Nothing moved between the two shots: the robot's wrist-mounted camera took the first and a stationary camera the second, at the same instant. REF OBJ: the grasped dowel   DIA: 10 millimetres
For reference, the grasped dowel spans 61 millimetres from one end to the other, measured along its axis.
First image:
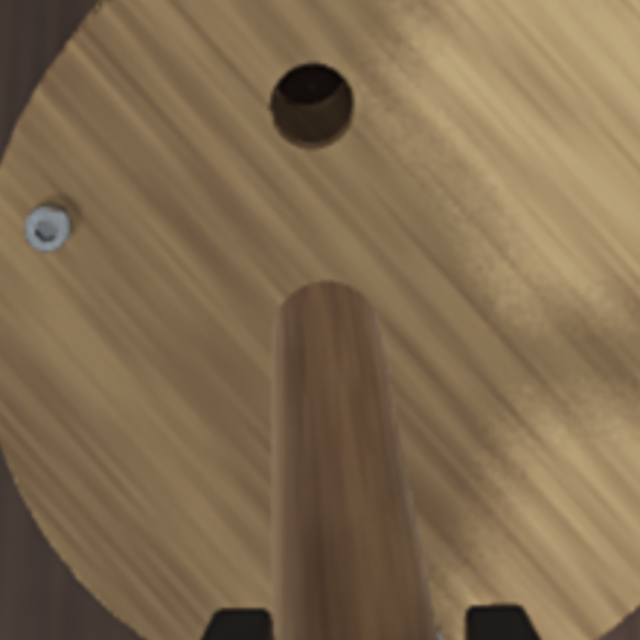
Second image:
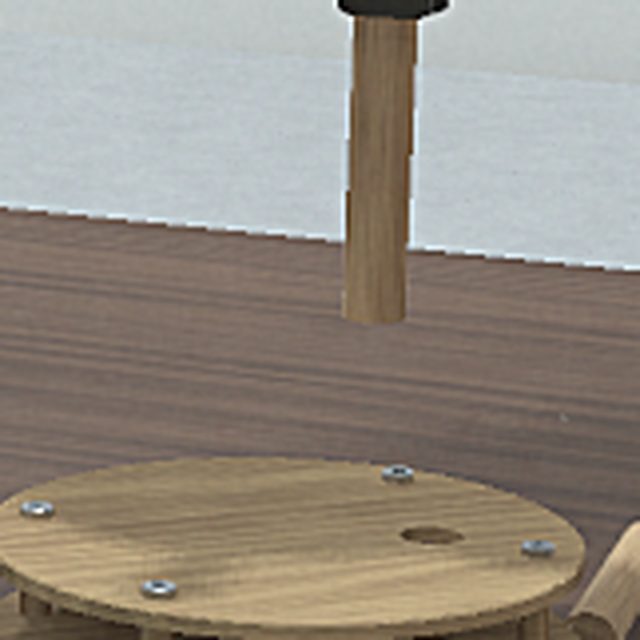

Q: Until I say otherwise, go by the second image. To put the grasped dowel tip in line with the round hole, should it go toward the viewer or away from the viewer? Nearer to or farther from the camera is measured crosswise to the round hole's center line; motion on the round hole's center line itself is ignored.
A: toward
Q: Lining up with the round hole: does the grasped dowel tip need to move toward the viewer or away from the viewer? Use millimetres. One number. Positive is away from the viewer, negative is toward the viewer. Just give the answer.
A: -2.5
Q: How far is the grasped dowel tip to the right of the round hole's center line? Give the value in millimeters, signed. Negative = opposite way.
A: -10.9
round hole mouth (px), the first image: (312, 106)
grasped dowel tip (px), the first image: (325, 336)
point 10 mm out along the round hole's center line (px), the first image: (315, 131)
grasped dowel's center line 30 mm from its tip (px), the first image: (345, 543)
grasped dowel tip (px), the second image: (373, 316)
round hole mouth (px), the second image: (432, 535)
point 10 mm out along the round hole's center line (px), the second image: (434, 475)
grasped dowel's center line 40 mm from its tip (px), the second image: (384, 64)
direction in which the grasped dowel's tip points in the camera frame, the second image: [-0.03, 0.95, 0.32]
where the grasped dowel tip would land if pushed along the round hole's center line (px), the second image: (364, 528)
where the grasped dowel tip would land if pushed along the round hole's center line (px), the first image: (313, 200)
